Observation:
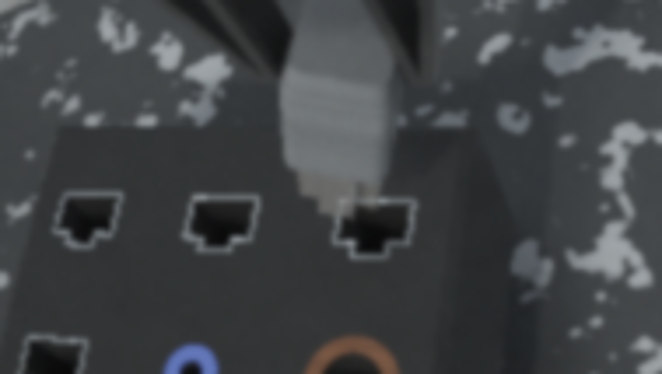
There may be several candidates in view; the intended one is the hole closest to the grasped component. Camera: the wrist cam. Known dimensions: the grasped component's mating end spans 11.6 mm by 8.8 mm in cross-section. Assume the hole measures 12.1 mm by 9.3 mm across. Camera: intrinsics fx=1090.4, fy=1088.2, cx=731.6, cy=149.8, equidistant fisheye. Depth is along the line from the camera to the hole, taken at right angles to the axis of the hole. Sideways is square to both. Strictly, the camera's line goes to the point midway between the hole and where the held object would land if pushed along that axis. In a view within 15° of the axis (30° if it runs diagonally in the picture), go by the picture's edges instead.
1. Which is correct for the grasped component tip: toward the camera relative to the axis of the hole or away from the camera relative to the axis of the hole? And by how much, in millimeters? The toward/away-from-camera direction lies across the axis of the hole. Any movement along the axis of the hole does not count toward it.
Toward, 0.5 mm
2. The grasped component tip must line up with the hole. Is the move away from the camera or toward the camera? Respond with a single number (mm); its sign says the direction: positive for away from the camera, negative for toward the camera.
0.5
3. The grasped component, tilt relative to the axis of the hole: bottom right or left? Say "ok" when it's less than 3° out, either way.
Left
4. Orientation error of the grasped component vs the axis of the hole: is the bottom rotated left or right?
Left
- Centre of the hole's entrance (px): (374, 222)
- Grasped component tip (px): (341, 182)
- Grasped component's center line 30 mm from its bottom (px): (345, 75)
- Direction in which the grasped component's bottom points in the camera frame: [-0.32, 0.46, 0.83]
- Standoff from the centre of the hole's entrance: 15.5 mm
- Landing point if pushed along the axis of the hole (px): (371, 226)
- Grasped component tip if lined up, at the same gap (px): (344, 177)
